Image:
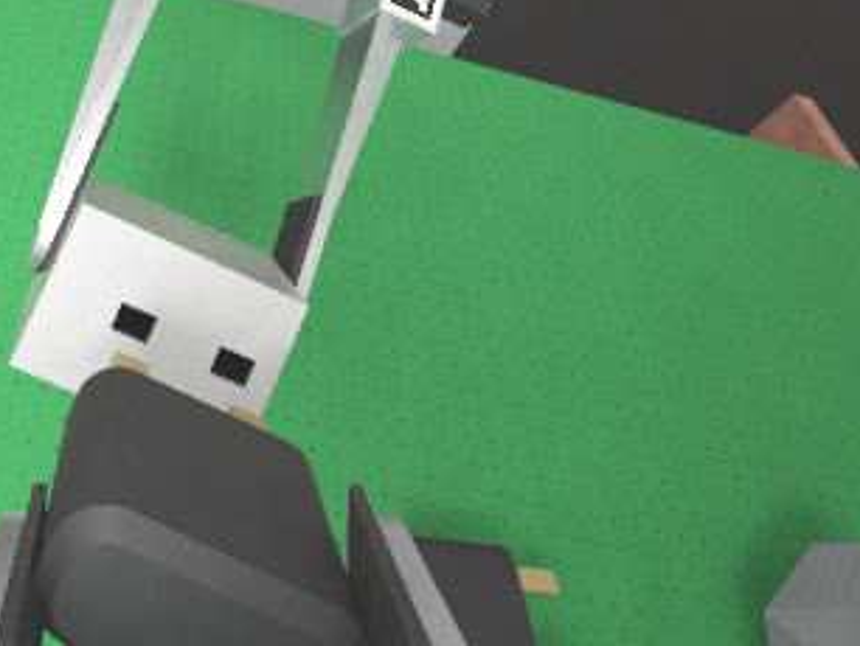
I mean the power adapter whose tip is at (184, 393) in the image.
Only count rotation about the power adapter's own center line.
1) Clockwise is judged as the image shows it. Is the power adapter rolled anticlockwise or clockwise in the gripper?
Clockwise
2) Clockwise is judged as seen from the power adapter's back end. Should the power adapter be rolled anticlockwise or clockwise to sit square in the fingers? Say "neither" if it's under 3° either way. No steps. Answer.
Anticlockwise
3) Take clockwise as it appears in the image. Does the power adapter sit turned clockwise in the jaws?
Yes
